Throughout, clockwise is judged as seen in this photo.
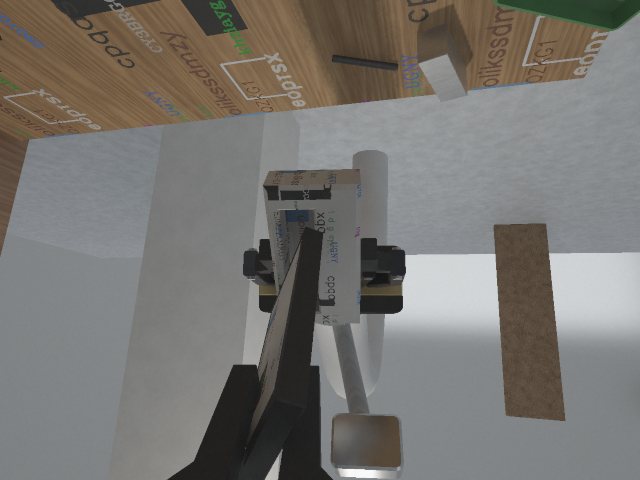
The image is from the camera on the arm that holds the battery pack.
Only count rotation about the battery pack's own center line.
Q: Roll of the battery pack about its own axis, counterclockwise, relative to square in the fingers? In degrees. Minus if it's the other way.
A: -23
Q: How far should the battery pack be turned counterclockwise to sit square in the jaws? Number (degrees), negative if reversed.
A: 23
